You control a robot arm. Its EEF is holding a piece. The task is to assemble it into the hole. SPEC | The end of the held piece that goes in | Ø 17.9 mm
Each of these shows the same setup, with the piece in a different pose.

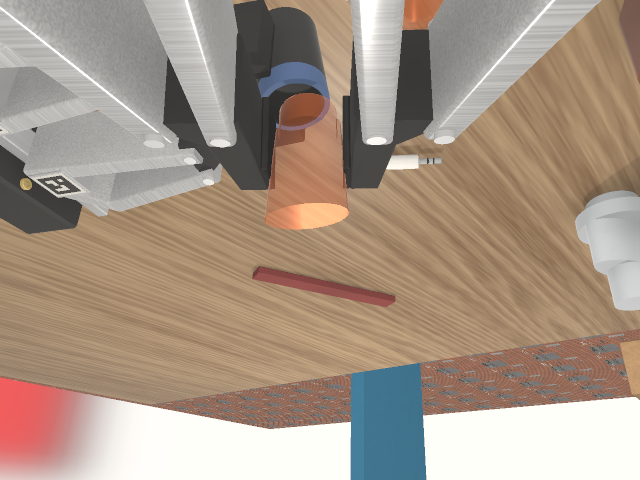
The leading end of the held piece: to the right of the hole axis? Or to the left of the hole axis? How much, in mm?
3.9 mm right
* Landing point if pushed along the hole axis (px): [305, 94]

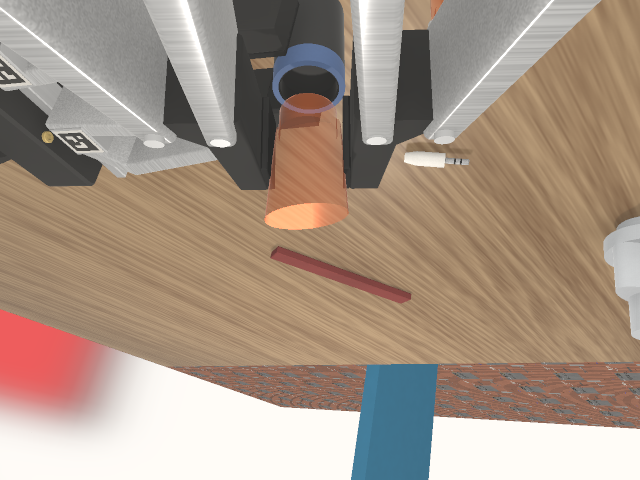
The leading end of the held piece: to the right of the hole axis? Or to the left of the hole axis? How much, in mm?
0.0 mm
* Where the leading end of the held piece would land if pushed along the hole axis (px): [308, 88]

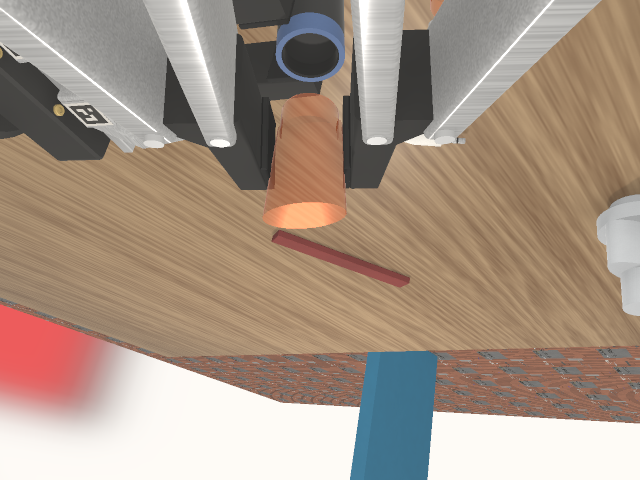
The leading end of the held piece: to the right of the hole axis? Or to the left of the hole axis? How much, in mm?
0.4 mm right
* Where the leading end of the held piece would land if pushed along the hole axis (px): [311, 52]

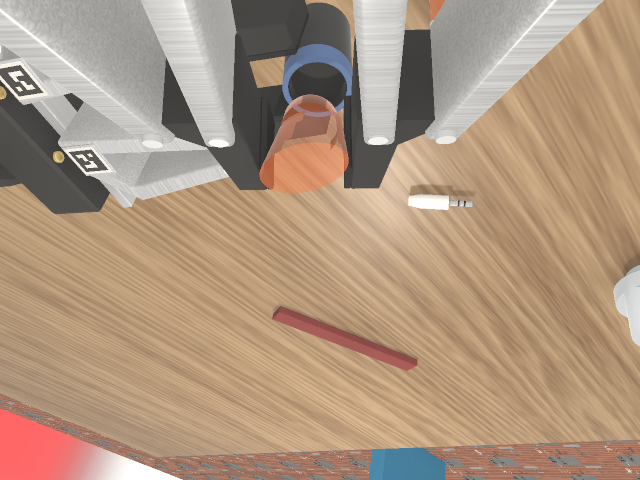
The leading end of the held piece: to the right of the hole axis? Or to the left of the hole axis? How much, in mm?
1.8 mm left
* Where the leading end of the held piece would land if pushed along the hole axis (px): [311, 100]
